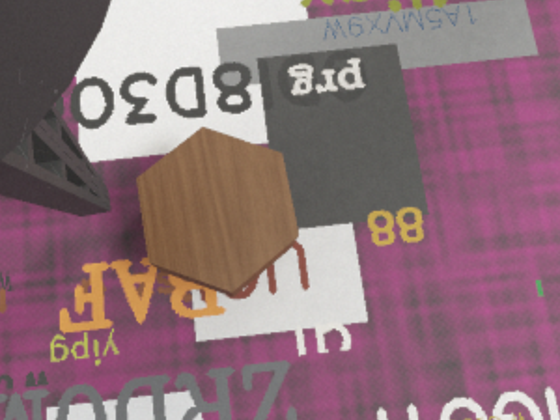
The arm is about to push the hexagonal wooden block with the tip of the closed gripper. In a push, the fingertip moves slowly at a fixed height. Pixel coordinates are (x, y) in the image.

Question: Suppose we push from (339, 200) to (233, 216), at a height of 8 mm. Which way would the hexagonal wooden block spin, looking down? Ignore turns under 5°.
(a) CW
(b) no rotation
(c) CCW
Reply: b
